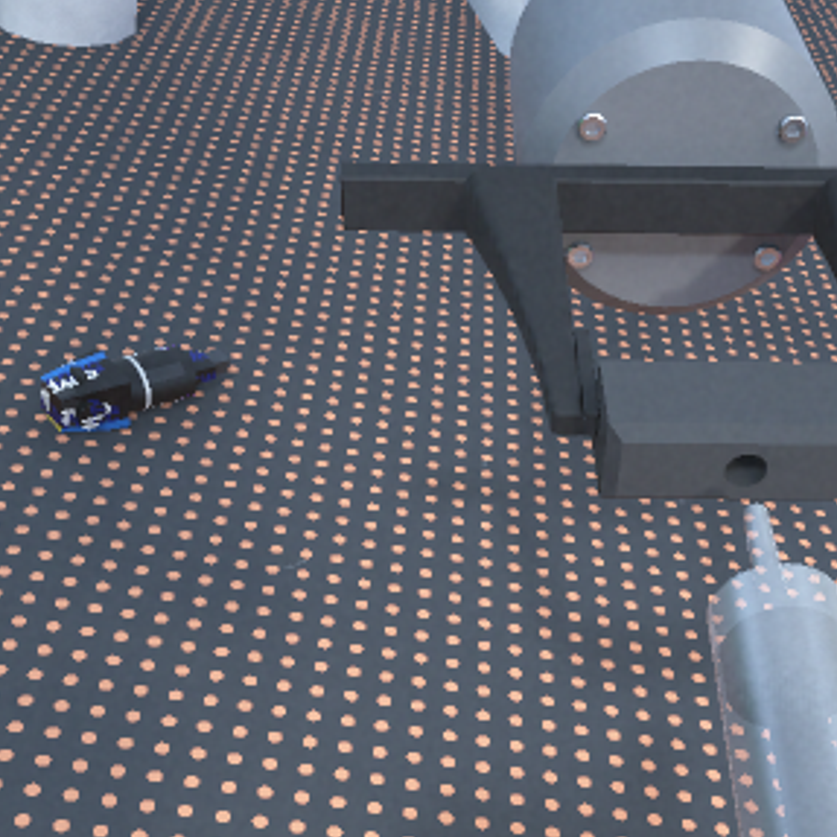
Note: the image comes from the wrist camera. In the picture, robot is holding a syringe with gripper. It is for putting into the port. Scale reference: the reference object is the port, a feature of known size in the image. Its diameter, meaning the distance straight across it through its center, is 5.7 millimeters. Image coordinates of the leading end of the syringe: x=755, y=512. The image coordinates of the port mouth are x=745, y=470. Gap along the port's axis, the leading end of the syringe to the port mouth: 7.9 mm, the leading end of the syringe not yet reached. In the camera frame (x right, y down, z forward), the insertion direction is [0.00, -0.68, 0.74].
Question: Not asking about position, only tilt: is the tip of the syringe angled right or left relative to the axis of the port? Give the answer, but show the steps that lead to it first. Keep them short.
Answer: Tip at x=755, y=512
30 mm back along its center line: x=791, y=690
If it were straight, that would be at x=801, y=687
The difference has a component of 10.1 px left
At about 9.06 px/mm, that's 10.1 / 9.06 = 1.1 mm
Its back end leans asin(1.1 / 30) = 2° that way, so its tip points right
=> right

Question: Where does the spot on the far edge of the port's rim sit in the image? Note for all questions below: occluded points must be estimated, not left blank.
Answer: x=749, y=486

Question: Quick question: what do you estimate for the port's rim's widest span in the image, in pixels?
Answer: 44 px

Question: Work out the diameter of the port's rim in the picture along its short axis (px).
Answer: 32 px

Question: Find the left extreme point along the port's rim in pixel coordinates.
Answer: x=724, y=476

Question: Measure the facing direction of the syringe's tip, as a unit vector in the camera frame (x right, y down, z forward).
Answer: [0.04, -0.69, 0.73]

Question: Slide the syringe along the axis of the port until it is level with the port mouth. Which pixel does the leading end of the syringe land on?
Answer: x=745, y=473

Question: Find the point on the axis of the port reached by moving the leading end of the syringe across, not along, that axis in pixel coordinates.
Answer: x=756, y=509

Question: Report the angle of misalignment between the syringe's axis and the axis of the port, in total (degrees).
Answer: 2 deg
